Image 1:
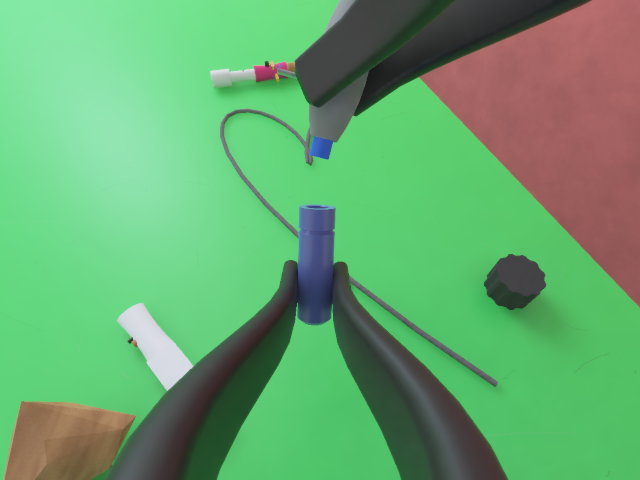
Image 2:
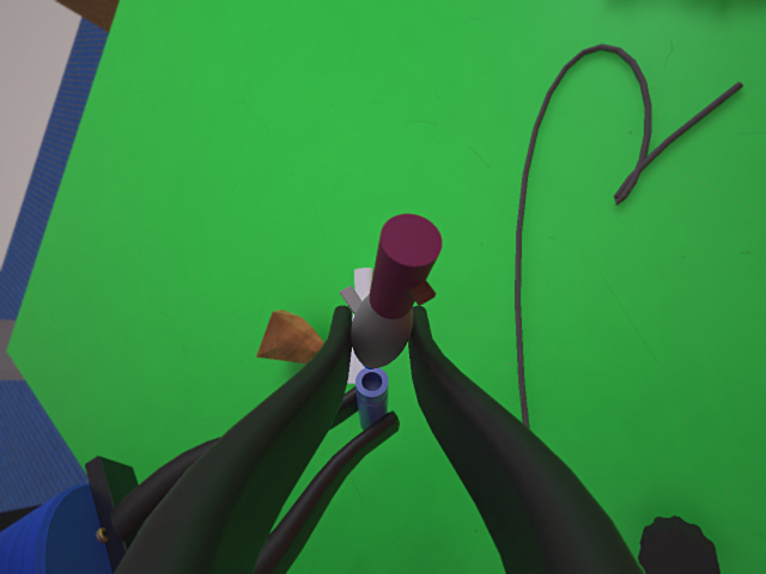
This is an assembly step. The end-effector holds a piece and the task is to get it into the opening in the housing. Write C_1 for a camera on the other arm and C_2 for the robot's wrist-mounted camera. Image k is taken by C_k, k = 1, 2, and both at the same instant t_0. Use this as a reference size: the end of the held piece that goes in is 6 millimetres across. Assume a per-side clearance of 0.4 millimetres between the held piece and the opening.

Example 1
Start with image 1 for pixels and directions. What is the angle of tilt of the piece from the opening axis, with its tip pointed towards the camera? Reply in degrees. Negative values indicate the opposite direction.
0
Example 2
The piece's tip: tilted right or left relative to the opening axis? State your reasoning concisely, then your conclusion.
Tip at (318, 157)
10 mm back along its center line: (327, 123)
If it were straight, that would be at (319, 122)
The difference has a component of 7.6 px right
At about 3.41 px/mm, that's 7.6 / 3.41 = 2.2 mm
Its rear end leans asin(2.2 / 10) = 13° that way, so its tip points left
Answer: Left
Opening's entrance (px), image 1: (317, 206)
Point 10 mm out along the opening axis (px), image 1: (318, 173)
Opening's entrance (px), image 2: (372, 381)
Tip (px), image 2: (370, 360)
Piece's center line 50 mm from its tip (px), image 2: (395, 287)
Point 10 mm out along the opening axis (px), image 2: (371, 367)
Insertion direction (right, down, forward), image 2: [0.00, 0.62, 0.79]
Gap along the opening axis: 14.9 mm
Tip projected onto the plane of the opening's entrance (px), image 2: (371, 381)
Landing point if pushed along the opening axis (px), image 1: (317, 206)
